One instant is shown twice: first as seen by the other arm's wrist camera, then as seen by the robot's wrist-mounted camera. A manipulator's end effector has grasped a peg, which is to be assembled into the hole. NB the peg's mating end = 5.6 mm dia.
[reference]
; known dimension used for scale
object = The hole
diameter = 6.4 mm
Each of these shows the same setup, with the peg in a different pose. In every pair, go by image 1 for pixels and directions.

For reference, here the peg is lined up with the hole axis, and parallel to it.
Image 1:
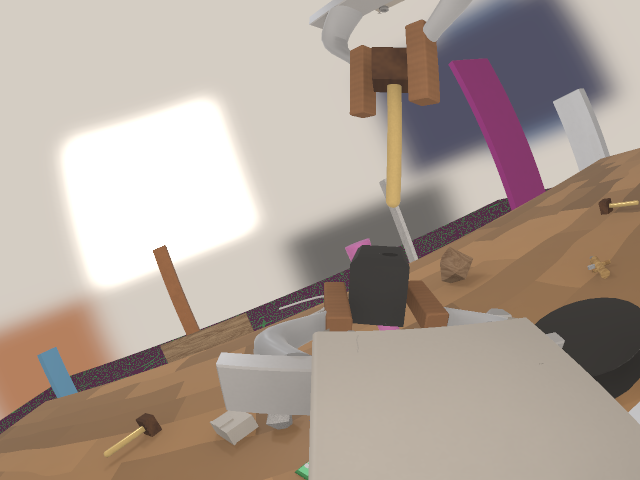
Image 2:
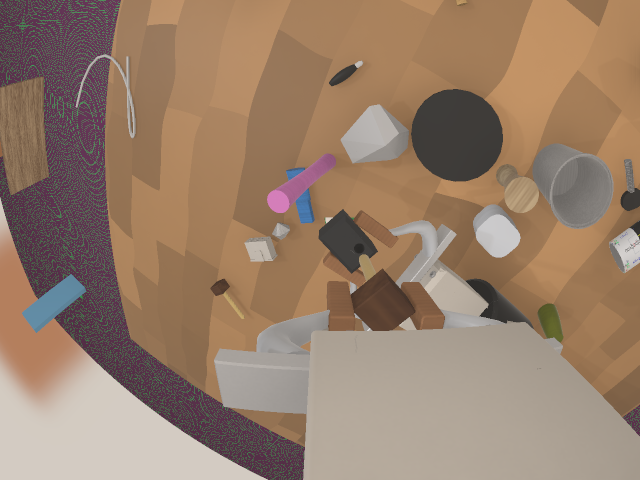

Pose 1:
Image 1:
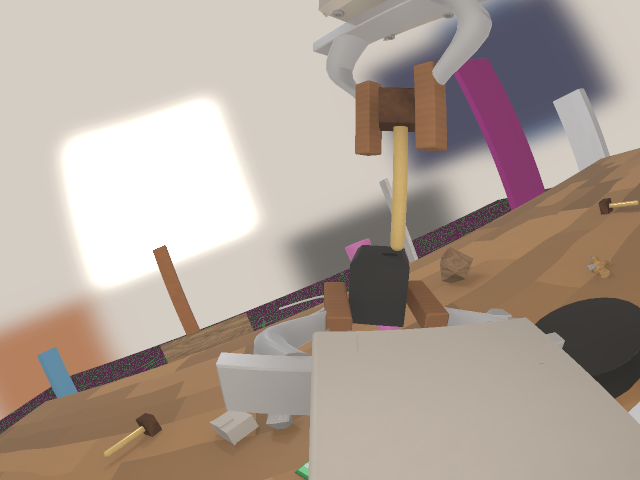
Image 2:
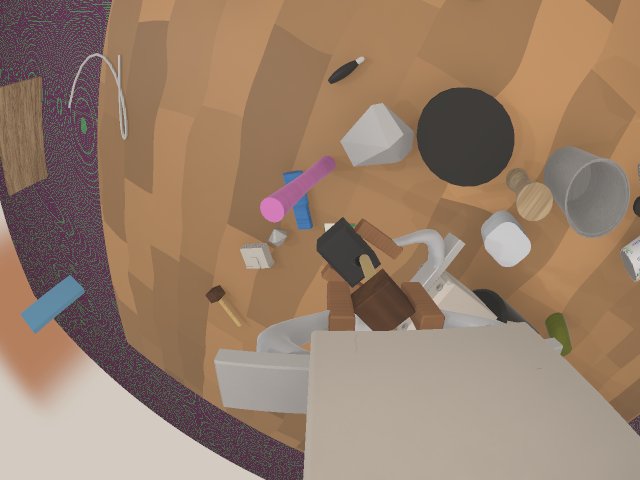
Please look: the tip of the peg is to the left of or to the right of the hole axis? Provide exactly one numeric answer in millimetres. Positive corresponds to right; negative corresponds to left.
3
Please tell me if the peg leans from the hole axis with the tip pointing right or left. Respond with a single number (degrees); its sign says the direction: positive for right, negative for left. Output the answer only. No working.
0
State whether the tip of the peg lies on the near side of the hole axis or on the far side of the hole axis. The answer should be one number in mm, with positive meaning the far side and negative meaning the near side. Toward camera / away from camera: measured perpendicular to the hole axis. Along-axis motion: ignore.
1

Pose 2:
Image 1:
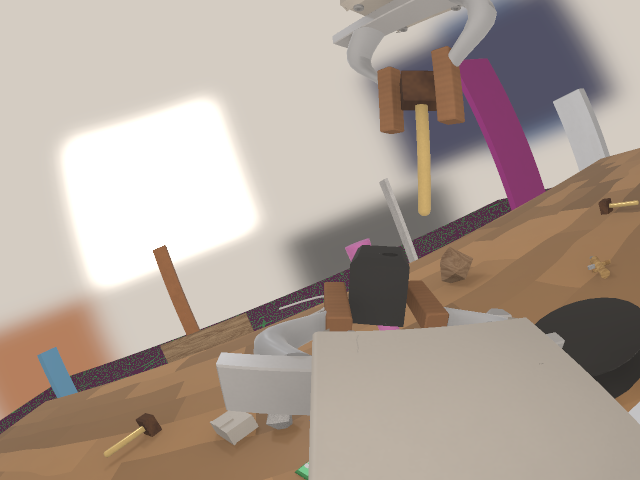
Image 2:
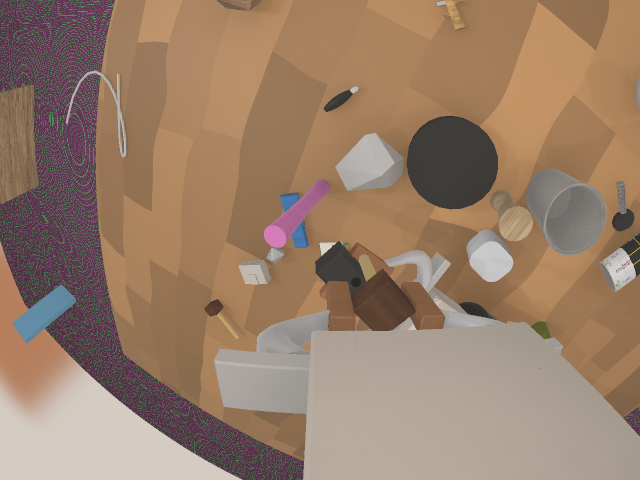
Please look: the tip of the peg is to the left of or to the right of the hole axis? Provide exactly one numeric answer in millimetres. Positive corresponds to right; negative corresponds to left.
13
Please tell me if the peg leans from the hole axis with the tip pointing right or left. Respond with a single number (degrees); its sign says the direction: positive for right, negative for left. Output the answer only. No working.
2
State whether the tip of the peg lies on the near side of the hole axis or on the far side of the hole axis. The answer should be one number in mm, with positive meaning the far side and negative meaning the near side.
15
